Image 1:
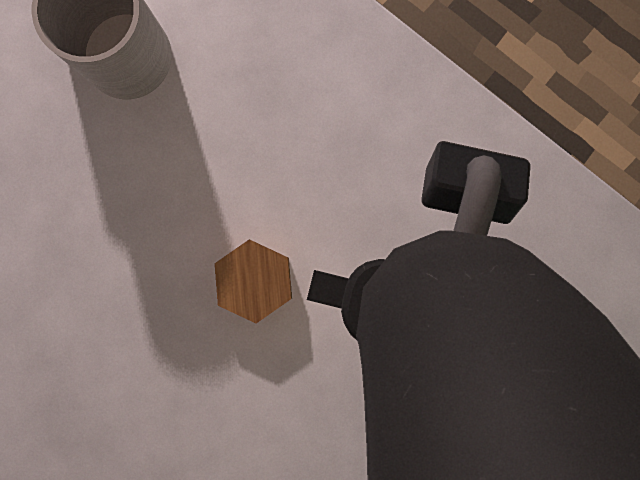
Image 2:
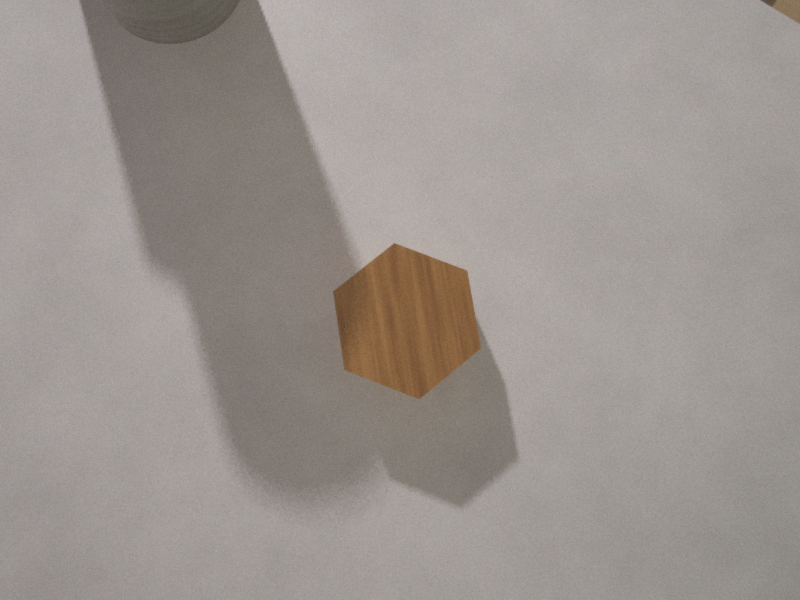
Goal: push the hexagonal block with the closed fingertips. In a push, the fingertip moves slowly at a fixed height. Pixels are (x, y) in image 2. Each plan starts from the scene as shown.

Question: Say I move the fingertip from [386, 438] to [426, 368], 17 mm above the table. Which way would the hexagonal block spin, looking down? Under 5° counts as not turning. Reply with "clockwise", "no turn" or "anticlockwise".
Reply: anticlockwise

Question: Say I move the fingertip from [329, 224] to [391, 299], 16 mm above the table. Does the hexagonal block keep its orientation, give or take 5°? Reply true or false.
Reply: true
